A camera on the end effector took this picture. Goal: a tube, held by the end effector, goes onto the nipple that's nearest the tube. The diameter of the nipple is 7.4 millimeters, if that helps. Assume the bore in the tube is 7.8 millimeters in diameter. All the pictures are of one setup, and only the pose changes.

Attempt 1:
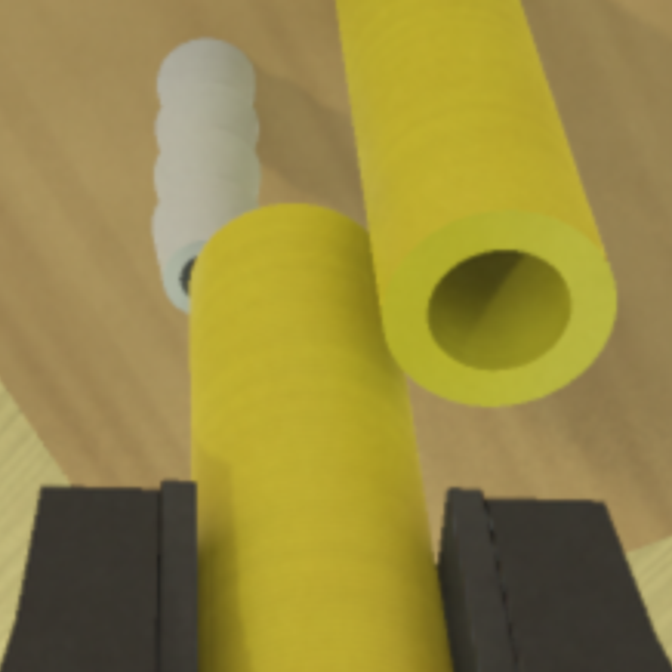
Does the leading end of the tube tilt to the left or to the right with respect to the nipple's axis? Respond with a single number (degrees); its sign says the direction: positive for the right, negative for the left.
-0.3
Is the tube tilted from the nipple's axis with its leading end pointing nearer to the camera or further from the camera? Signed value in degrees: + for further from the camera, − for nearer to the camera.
-2.0
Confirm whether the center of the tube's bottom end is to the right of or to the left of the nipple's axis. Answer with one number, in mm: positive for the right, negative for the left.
5.1
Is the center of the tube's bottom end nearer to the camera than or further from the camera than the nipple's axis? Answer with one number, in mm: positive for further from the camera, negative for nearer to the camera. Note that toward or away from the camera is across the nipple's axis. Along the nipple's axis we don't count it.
0.4
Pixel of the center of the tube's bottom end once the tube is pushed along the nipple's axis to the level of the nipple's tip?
(289, 281)
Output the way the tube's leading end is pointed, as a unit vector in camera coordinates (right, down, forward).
[0.00, -0.55, 0.83]

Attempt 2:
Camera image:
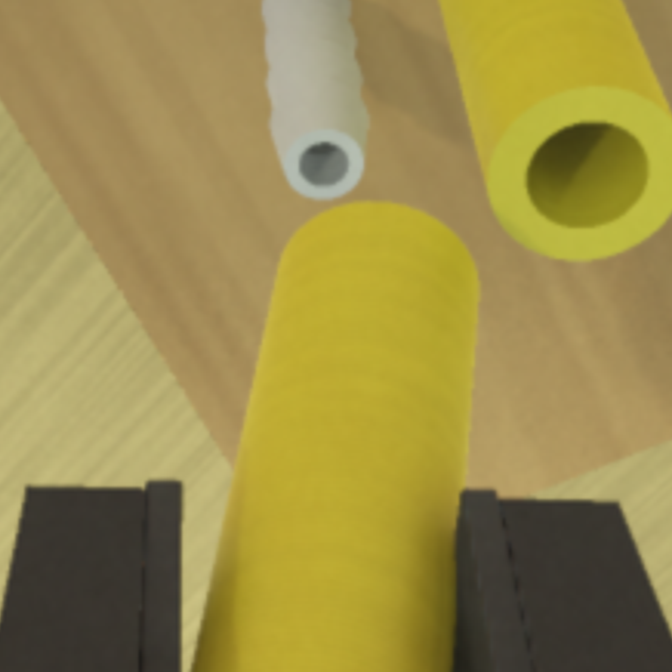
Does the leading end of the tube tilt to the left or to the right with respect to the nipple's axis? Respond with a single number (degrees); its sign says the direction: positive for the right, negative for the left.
9.3
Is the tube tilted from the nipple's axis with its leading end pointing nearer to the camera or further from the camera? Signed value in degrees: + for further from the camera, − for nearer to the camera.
-1.5
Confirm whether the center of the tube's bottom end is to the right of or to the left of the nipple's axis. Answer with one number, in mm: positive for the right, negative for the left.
2.6
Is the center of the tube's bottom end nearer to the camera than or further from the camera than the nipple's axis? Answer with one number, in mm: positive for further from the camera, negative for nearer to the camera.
-2.9
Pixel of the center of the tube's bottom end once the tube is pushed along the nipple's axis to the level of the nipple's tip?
(354, 125)
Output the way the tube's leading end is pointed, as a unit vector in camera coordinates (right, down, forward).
[0.16, -0.56, 0.81]

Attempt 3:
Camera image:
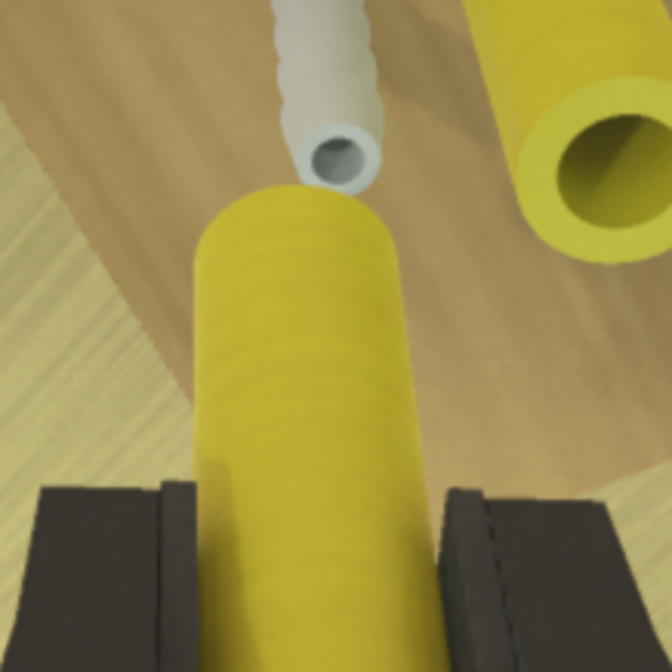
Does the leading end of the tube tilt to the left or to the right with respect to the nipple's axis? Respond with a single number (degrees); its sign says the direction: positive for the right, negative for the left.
0.8
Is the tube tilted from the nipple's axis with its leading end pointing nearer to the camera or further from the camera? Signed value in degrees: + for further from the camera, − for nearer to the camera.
-5.5
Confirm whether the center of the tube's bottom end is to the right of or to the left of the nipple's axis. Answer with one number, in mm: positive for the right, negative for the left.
-3.5
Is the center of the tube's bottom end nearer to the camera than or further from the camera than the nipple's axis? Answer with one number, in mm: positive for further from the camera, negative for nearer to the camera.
-0.7
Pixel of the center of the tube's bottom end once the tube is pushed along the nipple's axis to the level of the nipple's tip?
(286, 157)
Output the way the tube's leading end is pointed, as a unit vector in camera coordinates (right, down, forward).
[0.01, -0.60, 0.80]
